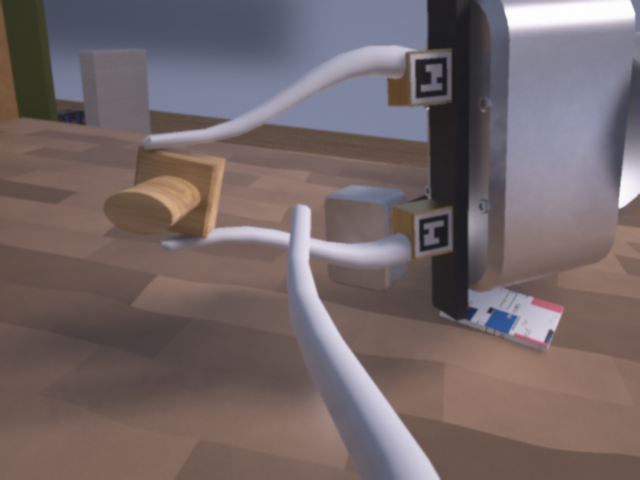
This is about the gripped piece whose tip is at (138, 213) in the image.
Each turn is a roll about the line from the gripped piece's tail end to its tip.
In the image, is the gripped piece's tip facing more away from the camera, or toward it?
Toward
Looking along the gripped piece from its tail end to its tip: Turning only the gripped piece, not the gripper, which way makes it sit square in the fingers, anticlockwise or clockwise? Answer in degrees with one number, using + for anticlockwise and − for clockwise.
-16
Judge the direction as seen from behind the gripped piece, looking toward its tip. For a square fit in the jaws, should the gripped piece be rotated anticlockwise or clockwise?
Clockwise
